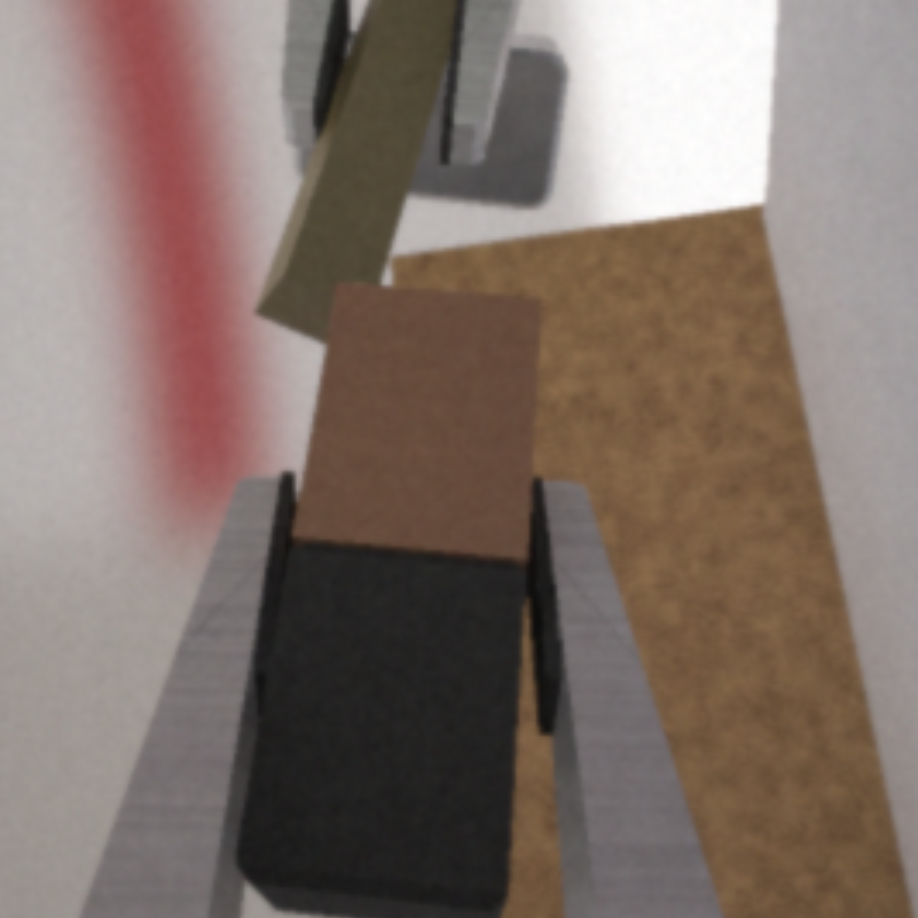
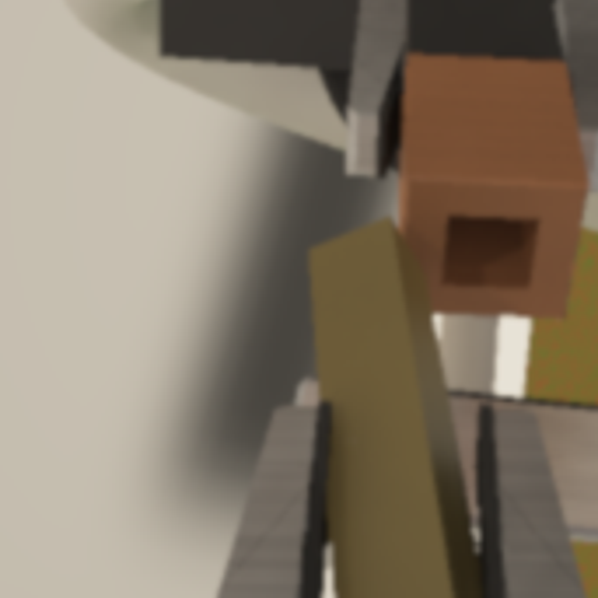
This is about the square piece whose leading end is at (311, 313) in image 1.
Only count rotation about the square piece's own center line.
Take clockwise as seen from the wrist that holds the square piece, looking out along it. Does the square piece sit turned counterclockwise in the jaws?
yes
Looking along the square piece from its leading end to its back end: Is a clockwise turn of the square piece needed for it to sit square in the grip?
no
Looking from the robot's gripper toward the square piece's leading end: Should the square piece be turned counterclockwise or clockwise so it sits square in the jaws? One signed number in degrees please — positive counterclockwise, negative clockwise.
-24
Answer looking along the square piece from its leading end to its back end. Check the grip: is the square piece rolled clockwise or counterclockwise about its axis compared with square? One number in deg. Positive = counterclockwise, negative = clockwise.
-24
